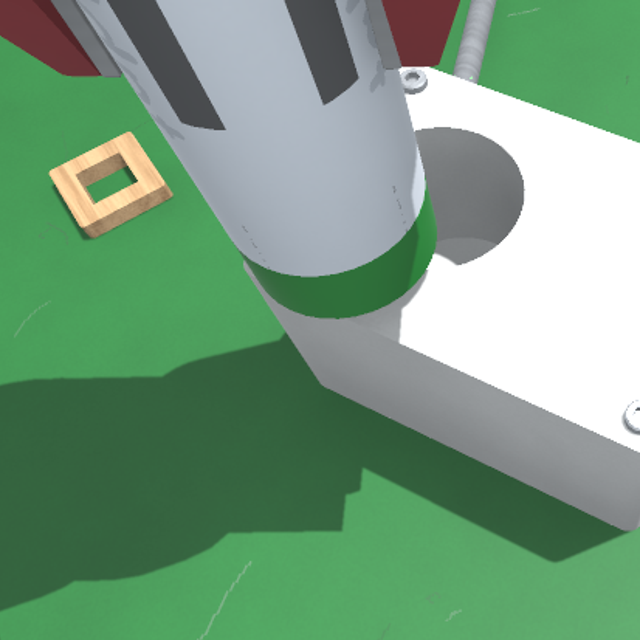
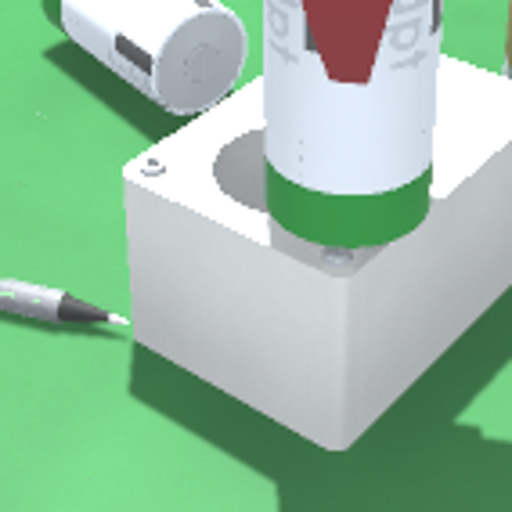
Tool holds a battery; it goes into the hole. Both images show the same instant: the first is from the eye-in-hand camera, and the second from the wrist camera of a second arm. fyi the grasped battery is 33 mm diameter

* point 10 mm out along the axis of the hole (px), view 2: (293, 128)
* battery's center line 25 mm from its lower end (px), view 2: (350, 91)
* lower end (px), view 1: (345, 240)
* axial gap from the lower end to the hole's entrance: 4.3 mm
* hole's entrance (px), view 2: (292, 167)
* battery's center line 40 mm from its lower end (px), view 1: (261, 47)
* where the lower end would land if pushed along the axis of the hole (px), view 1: (351, 255)
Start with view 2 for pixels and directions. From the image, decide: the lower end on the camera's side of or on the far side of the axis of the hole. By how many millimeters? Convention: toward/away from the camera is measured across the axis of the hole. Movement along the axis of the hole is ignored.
camera's side, 16.4 mm
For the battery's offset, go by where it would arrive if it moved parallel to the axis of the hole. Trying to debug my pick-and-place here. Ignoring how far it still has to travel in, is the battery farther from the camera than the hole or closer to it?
Closer
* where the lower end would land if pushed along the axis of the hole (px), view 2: (346, 215)
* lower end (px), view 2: (347, 198)
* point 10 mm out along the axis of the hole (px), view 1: (425, 156)
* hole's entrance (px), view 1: (434, 195)
